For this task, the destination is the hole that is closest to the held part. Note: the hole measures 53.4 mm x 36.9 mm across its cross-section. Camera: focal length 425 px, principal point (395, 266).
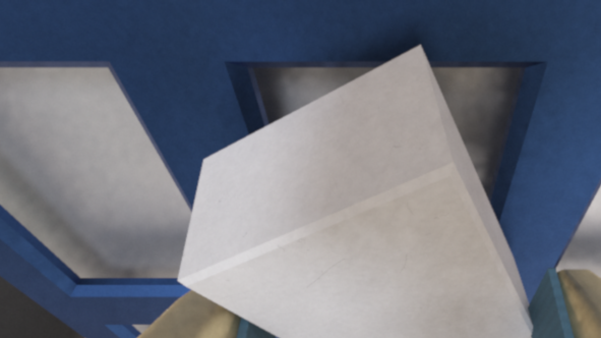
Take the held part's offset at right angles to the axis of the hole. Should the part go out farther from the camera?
Yes
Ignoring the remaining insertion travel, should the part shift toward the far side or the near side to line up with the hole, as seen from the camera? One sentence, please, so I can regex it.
It should shift toward the far side.
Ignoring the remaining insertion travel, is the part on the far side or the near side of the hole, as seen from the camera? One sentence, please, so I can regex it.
It is on the near side.
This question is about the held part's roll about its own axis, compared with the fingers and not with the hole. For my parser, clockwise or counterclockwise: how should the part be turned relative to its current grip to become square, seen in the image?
clockwise
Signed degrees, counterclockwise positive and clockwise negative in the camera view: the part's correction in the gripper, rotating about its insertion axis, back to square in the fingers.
-26°
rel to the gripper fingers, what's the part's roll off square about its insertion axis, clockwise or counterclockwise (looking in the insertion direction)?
counterclockwise
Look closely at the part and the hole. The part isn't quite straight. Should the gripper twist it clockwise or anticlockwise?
clockwise
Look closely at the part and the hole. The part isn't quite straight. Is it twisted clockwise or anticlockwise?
anticlockwise
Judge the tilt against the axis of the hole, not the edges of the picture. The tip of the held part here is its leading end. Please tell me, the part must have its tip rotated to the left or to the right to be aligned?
To the right.
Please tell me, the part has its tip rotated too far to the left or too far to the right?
Too far to the left.
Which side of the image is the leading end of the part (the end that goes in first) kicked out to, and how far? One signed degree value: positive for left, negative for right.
6°
